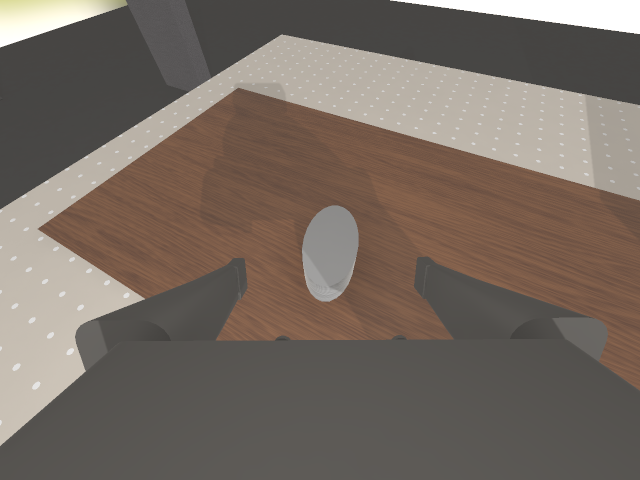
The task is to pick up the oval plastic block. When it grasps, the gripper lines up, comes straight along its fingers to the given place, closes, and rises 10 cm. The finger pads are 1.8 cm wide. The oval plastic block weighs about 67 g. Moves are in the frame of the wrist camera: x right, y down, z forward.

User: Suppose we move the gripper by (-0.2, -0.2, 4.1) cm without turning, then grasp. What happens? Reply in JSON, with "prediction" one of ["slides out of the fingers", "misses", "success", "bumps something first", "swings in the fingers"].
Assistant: {"prediction": "success"}
